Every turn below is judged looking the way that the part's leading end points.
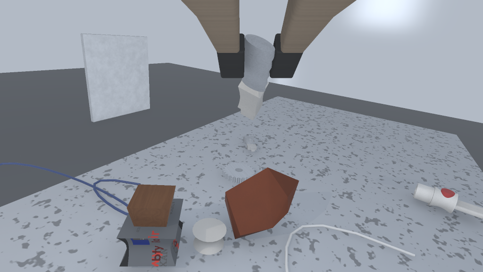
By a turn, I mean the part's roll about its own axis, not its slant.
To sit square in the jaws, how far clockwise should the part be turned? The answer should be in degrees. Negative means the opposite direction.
-29
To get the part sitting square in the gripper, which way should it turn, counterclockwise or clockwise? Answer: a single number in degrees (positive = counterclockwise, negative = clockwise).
29
